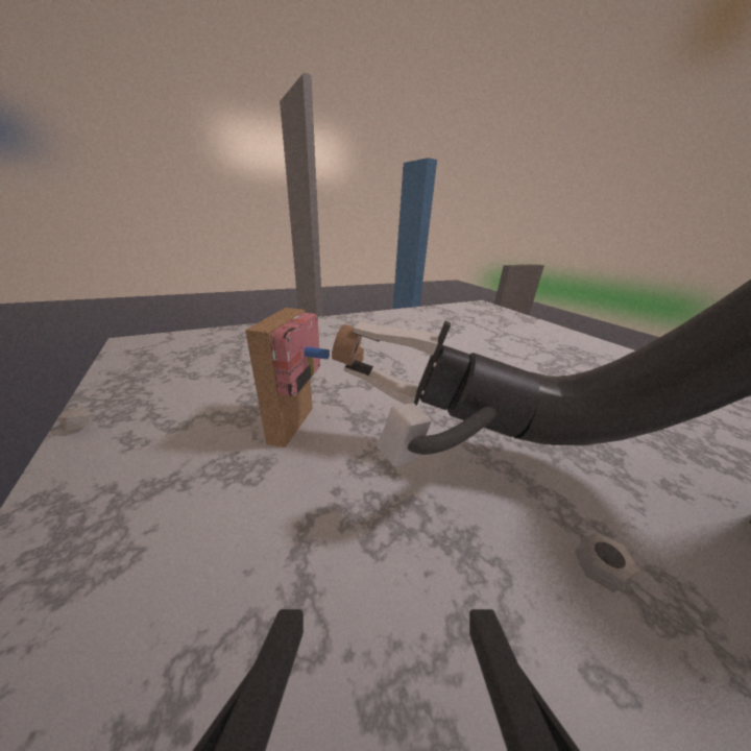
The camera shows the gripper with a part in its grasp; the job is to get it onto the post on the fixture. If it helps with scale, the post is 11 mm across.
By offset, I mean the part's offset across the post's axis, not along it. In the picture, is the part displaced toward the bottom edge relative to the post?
No
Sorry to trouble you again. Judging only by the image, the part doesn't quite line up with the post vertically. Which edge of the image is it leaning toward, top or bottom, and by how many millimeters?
Top, 14.4 mm
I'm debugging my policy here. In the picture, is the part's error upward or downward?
Upward
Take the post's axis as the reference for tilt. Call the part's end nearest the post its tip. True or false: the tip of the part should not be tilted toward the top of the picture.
True
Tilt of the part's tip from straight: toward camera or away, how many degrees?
Toward, 5°
